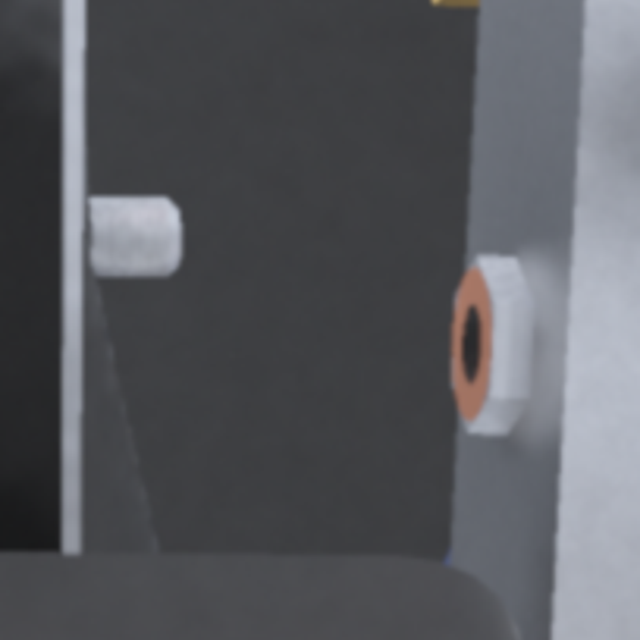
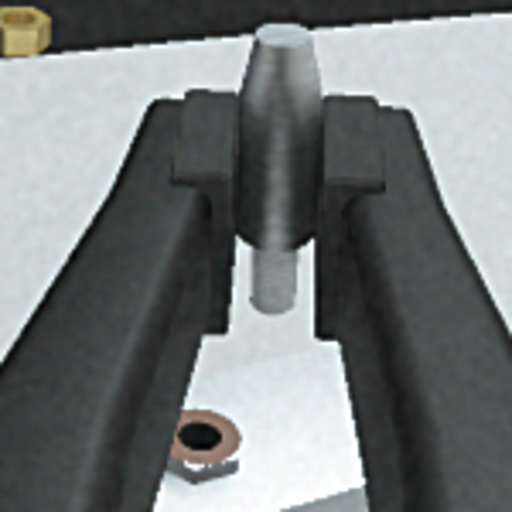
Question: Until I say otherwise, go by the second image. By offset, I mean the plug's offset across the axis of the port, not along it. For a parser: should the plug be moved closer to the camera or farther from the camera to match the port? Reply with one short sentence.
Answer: It should be moved closer to the camera.
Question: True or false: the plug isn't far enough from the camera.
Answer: False
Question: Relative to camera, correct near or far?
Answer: Near
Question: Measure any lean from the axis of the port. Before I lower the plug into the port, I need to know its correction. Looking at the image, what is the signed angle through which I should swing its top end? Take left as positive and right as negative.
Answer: -4°
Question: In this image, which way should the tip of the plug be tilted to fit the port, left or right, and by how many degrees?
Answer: Left, 4 degrees
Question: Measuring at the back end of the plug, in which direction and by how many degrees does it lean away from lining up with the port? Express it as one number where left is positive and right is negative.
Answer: +4°
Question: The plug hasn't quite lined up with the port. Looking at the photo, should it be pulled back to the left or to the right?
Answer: It should be pulled back to the left.
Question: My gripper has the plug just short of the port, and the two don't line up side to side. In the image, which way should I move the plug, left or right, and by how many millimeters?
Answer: Left, 7 mm
